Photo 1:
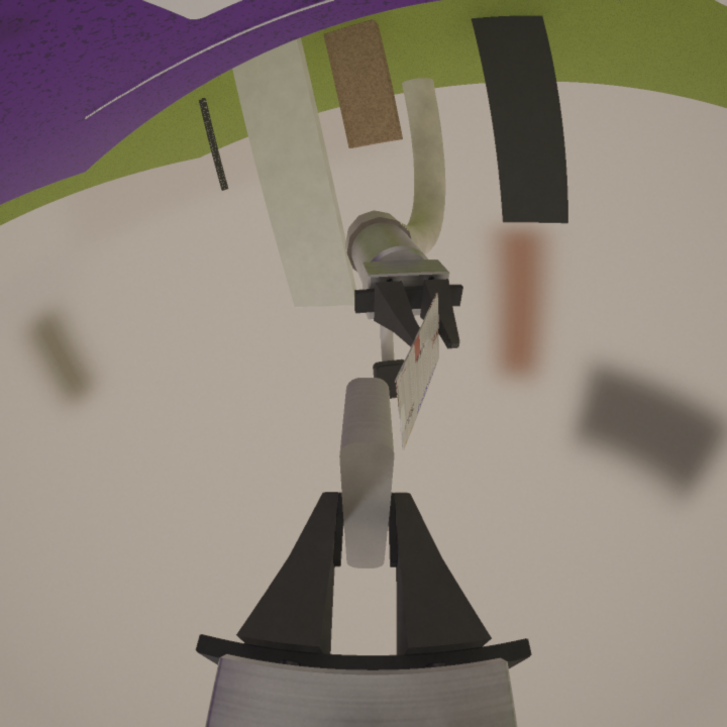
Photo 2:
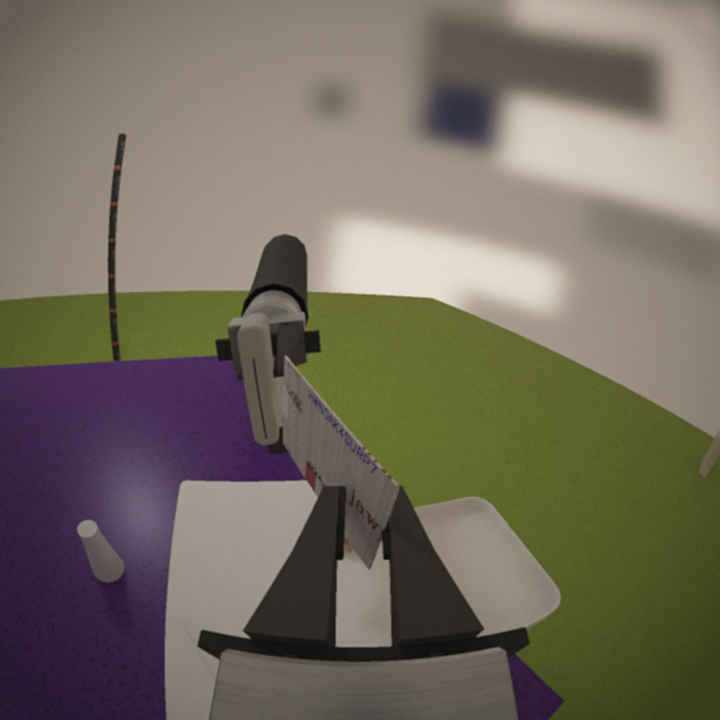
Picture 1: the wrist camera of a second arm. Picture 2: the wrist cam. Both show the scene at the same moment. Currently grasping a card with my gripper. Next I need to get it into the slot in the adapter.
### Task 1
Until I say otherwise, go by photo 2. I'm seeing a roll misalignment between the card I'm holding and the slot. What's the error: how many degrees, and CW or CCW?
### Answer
6° CW
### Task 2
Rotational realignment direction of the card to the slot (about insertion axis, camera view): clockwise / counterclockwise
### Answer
counterclockwise
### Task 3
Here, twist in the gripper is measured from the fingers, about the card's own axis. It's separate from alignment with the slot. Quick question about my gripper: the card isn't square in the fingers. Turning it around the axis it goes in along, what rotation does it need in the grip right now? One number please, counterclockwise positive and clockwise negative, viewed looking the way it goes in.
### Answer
10°
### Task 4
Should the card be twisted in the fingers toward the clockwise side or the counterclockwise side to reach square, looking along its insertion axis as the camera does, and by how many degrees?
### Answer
the counterclockwise side, 10 degrees
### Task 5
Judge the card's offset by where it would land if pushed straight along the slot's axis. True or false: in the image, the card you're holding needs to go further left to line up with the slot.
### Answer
True
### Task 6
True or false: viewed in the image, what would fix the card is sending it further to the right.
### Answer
False
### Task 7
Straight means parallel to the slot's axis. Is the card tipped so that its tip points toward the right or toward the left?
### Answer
Its tip points toward the left.
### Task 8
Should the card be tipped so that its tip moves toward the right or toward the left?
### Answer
Its tip should move toward the right.
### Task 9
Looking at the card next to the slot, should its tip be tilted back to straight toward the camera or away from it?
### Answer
Its tip should be tilted back away from the camera.
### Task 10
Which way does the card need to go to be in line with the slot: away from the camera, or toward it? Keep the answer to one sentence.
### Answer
It needs to go away from the camera.
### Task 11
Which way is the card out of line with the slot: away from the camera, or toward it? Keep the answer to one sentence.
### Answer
It is out of line toward the camera.
